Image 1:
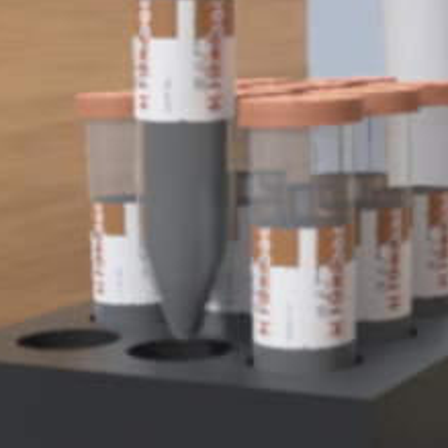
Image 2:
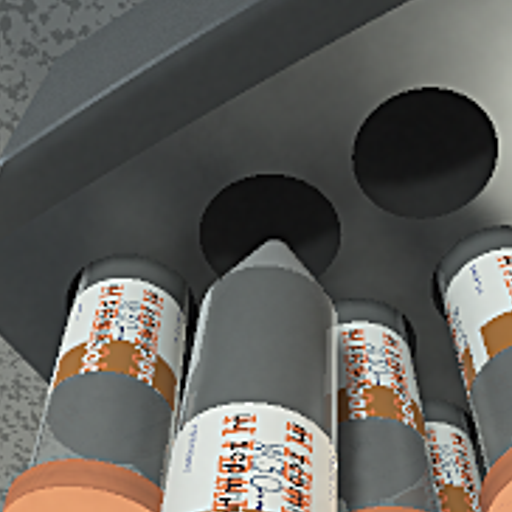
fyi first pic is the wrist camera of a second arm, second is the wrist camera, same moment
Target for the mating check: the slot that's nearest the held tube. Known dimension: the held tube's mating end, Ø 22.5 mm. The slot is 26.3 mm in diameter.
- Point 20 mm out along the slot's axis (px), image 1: (177, 264)
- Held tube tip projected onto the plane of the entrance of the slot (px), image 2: (274, 245)
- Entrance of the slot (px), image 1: (180, 349)
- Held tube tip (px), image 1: (186, 336)
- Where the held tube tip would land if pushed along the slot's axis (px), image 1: (186, 347)
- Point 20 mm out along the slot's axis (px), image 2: (270, 301)
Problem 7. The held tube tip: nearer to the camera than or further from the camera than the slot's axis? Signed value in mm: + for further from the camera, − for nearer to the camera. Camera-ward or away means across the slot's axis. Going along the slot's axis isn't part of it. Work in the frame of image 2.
2
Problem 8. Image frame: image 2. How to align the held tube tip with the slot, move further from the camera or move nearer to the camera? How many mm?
Nearer, 2 mm
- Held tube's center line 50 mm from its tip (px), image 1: (185, 121)
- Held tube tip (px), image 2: (274, 253)
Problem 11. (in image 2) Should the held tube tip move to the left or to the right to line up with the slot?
Left
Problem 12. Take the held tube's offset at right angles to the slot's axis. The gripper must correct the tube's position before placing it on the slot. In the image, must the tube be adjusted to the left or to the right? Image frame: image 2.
To the left
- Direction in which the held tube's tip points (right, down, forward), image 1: [0.01, 0.95, 0.30]
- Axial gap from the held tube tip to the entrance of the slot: 3 mm
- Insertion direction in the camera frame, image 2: [-0.01, -0.59, 0.80]
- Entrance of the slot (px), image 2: (270, 236)
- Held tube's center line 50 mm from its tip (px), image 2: (254, 455)
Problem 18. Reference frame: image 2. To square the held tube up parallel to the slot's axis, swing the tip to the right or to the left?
Left
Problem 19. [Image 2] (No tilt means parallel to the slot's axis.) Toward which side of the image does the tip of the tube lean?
Right
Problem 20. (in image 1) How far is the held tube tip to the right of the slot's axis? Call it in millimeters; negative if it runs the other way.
1
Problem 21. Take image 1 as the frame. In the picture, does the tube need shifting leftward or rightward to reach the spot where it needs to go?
It needs shifting leftward.
